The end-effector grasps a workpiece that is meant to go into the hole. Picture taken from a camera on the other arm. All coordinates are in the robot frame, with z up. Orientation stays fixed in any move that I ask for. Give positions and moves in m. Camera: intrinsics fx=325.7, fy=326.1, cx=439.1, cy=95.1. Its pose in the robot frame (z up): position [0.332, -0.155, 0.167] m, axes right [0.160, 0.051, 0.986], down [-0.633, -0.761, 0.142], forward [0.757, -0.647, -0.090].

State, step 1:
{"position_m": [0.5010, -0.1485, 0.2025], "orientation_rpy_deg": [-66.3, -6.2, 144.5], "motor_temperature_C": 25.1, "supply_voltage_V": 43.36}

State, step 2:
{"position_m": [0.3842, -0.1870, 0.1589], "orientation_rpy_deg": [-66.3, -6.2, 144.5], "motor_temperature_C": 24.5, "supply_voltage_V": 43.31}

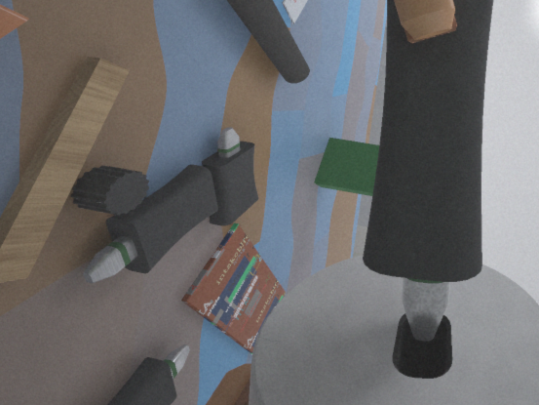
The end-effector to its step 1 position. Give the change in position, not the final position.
[0.1168, 0.0385, 0.0436]
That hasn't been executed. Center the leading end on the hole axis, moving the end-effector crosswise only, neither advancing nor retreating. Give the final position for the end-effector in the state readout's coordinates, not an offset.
[0.3824, -0.1854, 0.1591]
